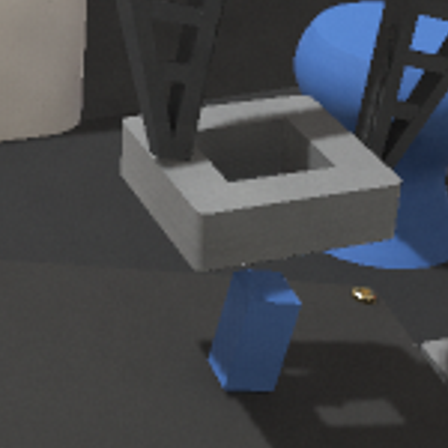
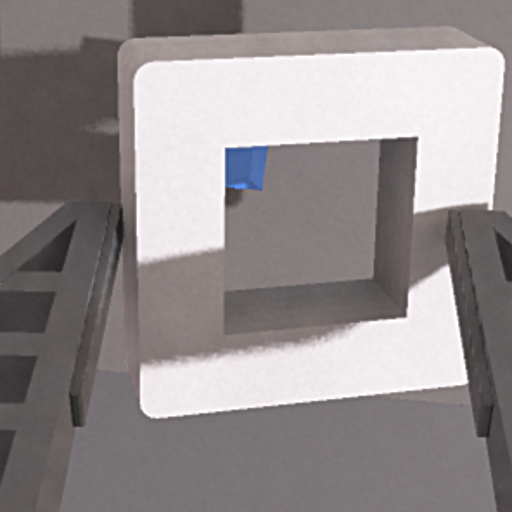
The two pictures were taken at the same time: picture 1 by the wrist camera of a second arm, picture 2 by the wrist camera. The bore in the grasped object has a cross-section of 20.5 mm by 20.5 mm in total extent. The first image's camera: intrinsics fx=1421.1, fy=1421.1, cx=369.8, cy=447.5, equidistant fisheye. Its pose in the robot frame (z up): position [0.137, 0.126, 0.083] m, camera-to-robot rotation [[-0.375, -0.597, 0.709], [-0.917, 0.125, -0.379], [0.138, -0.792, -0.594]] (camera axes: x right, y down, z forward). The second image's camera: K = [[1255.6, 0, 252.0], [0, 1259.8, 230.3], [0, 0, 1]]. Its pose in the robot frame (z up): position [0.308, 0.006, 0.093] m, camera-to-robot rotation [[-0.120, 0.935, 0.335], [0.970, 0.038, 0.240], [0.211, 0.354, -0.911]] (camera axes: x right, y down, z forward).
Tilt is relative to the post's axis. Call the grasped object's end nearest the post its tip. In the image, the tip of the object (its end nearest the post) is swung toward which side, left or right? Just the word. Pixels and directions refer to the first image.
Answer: right
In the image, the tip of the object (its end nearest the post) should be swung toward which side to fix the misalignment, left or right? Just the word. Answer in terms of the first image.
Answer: left
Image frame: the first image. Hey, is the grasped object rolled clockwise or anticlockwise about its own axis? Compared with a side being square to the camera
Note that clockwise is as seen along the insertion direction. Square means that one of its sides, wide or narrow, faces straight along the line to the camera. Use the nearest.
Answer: Anticlockwise
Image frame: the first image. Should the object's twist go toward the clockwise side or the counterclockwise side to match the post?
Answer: clockwise
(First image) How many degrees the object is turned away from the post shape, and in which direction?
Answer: 6° counterclockwise
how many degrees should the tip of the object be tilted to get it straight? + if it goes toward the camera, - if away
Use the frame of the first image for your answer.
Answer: +6°
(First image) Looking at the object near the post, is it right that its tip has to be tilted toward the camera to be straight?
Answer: Yes
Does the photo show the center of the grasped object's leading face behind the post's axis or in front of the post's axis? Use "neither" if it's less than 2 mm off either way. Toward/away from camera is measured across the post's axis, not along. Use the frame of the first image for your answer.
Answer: In front
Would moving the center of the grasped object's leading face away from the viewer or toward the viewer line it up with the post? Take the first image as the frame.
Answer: Away
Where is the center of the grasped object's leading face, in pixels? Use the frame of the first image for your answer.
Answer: (254, 204)
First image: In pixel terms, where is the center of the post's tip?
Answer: (270, 279)
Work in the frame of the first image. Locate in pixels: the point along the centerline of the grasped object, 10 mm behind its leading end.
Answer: (258, 155)
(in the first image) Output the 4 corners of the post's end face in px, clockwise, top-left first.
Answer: (248, 269), (280, 271), (291, 289), (259, 287)
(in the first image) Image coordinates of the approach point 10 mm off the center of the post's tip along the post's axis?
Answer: (284, 232)
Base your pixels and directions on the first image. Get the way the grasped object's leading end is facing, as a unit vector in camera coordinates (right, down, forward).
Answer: [-0.11, 0.78, 0.61]
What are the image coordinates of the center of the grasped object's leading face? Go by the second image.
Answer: (290, 201)
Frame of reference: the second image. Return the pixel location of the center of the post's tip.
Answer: (225, 150)
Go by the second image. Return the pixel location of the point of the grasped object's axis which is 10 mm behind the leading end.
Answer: (316, 232)
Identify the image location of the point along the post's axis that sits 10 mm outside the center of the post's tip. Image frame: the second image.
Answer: (227, 175)
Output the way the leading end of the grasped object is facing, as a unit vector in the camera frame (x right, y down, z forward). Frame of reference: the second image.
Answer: [-0.24, -0.35, 0.91]
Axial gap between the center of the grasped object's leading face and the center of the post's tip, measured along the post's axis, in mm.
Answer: 14.7 mm
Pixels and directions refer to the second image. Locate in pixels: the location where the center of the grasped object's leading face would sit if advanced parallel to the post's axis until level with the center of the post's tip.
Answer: (283, 163)
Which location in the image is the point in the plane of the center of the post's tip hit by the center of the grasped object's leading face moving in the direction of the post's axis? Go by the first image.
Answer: (233, 274)
